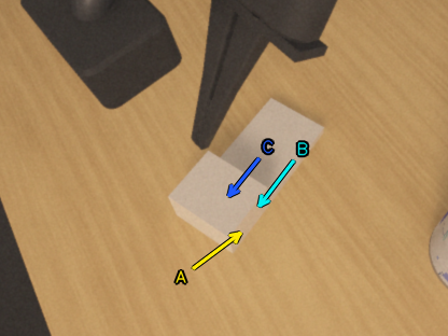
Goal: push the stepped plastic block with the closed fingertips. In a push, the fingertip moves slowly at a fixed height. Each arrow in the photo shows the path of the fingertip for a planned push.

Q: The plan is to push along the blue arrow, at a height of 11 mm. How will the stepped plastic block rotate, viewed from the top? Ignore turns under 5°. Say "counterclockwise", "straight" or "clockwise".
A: straight
